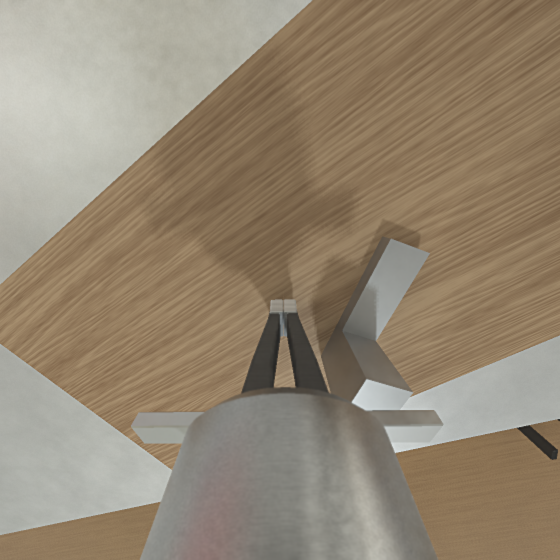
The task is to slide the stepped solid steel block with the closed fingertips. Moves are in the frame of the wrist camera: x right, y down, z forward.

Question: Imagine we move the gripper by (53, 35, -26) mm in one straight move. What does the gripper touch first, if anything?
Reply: The stepped solid steel block
